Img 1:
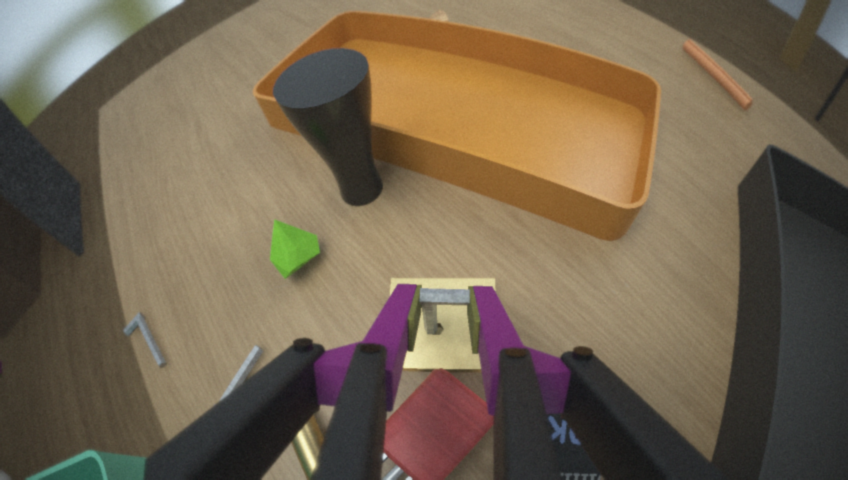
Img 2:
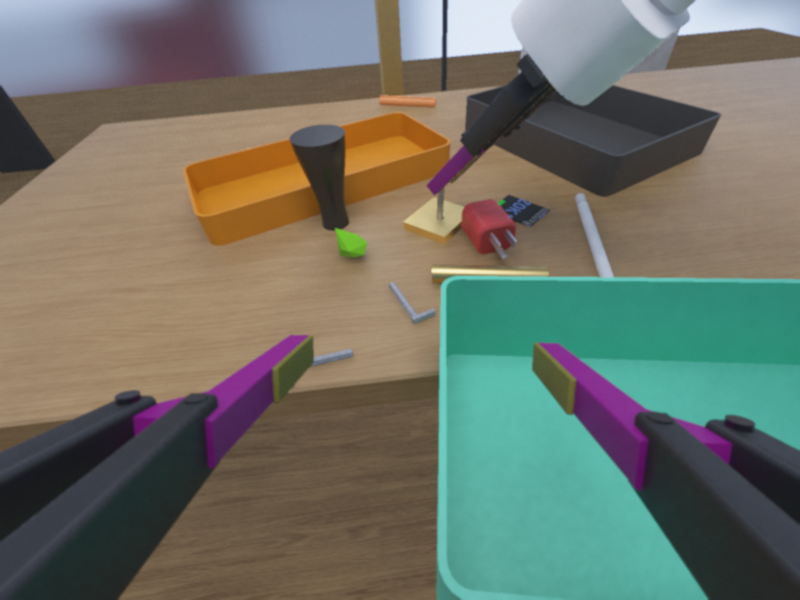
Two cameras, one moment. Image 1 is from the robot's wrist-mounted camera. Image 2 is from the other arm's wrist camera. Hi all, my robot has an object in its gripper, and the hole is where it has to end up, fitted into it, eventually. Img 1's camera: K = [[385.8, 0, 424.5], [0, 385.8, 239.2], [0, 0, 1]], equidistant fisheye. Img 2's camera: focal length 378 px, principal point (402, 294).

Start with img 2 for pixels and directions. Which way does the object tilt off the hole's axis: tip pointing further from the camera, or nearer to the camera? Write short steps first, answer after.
If it were straight, the object would be seen about 57° from end-on
It's seen about 60° from end-on
Its upper end leans 60 - 57 = 3° further from the camera, so its tip points nearer to the camera
Answer: nearer
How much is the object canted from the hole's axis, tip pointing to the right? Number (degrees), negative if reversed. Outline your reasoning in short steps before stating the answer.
Tip at (439, 218)
20 mm back along its center line: (440, 197)
If it were straight, that would be at (439, 198)
The difference has a component of 0.8 px to the right
At about 1.2 px/mm, that's 0.8 / 1.2 = 0.7 mm
Its upper end leans asin(0.7 / 20) = 2° that way, so its tip points to the left
Answer: -2
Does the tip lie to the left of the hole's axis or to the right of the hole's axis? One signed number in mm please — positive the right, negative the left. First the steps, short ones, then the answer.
Tip at (439, 218), hole at (440, 217)
Gap along the axis ≈ 0.3 mm
Pushed straight in, it lands at (439, 219)
Its miss has a component of 1.2 px to the left
Scale that way ≈ 1.15 px/mm
Offset = 1.2 / 1.15 = 1.0 mm
Answer: -1.0
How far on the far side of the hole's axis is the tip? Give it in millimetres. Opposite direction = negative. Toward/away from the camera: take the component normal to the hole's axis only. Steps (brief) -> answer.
Img 2: tip at (439, 218), hole at (440, 217)
Img 1: tip at (430, 329), hole at (436, 329)
Let g be the gap along the axis, d the offset away from img 2's camera, and s the offset to the right in img 2
s ≈ -1.0 mm
In img 2 it looks -1.0 mm out along the axis: 0.84 g + 0.54 d = -1.0
In img 1 it looks -2.5 mm across the axis (right is positive): 0.96 d + 0.28 s = -2.5
Solving: g = 0.3 mm, d = -2.3 mm
Answer: -2.3
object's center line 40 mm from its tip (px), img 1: (428, 296)
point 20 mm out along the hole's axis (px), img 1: (432, 314)
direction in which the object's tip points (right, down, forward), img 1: [0.04, 0.50, 0.87]
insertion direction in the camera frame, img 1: [0.10, 0.50, 0.86]
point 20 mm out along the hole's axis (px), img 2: (441, 197)
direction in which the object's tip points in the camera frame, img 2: [0.02, 0.75, 0.66]
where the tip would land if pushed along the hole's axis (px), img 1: (431, 329)
